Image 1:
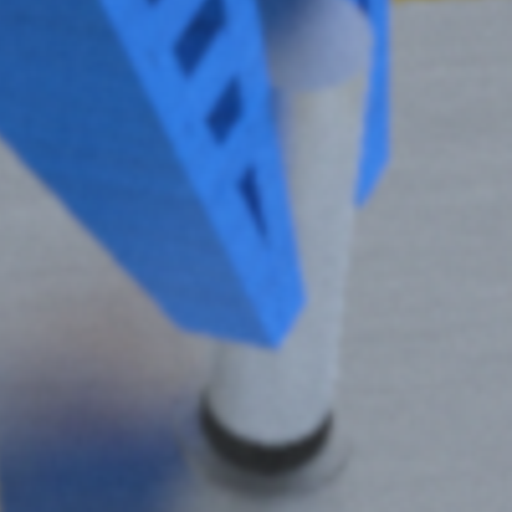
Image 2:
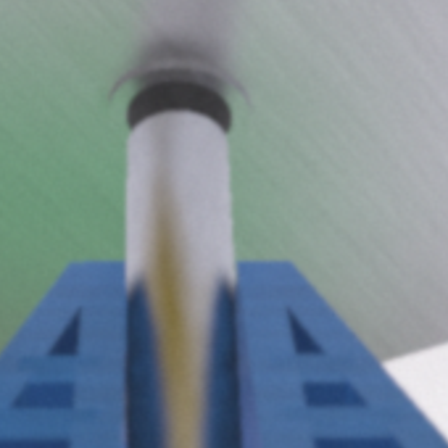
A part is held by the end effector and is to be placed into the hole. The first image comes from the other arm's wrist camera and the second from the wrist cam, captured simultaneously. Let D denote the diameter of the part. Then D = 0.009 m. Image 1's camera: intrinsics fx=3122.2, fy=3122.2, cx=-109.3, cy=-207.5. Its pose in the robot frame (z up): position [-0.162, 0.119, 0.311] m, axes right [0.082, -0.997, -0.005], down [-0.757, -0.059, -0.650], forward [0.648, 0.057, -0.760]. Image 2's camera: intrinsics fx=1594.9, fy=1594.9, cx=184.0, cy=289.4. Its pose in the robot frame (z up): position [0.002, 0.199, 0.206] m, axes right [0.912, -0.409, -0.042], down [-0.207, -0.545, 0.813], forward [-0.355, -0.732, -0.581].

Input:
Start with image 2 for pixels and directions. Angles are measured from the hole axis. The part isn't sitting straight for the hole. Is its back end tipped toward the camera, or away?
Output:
Toward
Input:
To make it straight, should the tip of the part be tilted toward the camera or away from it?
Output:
The tip should be tilted 4° toward the camera.
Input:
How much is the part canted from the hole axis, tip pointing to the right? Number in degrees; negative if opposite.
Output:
-3
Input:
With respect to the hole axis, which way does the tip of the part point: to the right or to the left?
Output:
left
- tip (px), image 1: x=268, y=389
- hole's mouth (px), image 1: x=265, y=414
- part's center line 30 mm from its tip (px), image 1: x=293, y=123
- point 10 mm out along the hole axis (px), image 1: x=277, y=343
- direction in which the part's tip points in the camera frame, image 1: [0.03, 0.71, 0.70]
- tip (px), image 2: x=177, y=147
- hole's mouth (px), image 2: x=179, y=117
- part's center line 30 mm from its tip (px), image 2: x=183, y=424
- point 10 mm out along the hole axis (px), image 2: x=174, y=203
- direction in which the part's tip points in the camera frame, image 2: [-0.02, -0.77, 0.63]
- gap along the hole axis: 4 mm
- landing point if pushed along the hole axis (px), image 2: x=179, y=117
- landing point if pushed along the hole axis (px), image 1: x=264, y=414
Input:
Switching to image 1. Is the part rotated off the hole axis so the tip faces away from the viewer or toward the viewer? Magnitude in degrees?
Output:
toward, 4 deg
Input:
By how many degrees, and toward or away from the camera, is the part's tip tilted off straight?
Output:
4 degrees, toward the camera.
